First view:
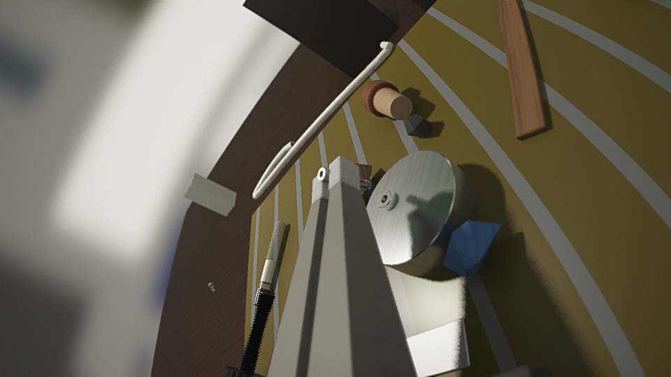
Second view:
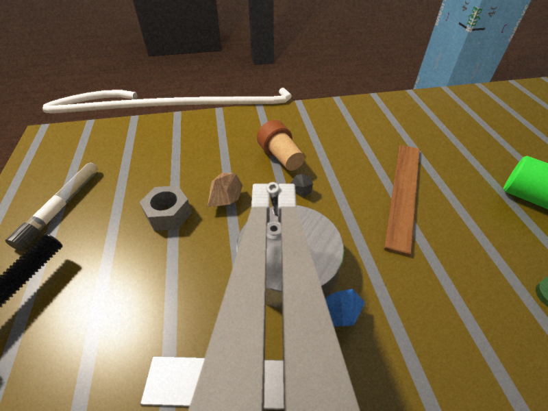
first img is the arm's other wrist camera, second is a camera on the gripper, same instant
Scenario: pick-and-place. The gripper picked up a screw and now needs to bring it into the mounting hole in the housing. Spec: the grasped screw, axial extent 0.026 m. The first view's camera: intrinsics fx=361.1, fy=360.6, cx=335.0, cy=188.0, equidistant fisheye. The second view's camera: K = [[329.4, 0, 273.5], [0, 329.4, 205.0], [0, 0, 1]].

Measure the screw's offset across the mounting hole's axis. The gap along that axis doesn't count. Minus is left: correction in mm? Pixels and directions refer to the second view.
-2 mm
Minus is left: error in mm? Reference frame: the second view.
2 mm
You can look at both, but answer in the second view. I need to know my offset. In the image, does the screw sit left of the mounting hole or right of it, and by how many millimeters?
Right of it, 2 mm
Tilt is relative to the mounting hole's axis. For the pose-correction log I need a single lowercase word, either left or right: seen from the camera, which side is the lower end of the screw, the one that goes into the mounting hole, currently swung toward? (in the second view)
right
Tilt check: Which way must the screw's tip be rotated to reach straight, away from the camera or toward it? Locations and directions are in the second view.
The tip must be rotated 14° toward the camera.
